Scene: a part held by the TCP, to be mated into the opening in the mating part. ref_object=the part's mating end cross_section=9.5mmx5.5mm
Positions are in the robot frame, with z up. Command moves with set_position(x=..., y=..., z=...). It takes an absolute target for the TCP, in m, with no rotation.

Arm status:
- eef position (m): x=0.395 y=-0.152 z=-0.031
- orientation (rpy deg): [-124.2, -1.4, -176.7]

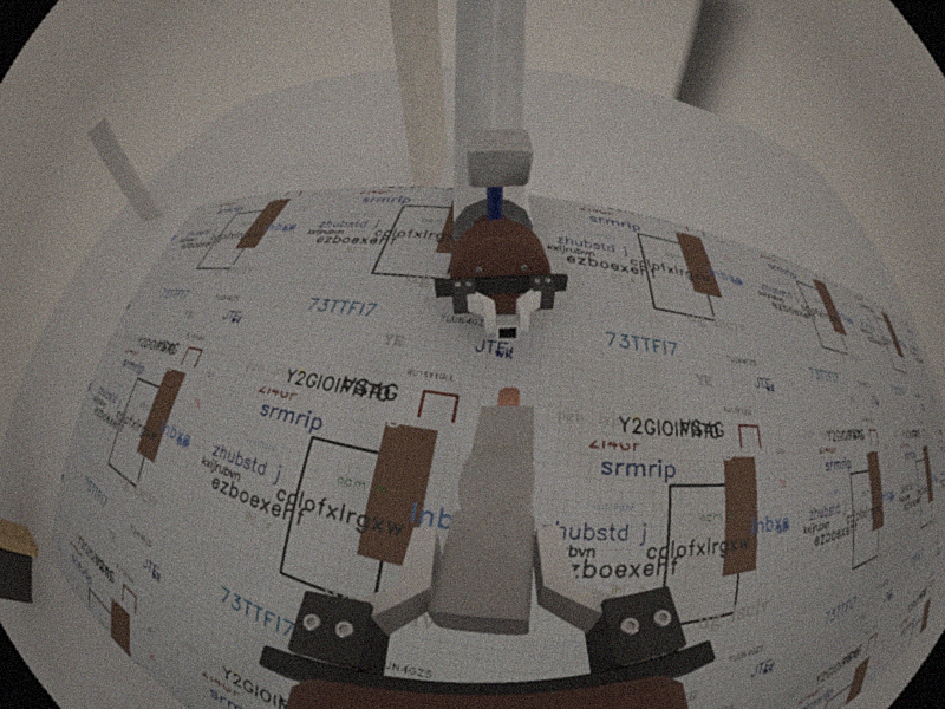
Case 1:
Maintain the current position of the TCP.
set_position(x=0.395, y=-0.152, z=-0.031)
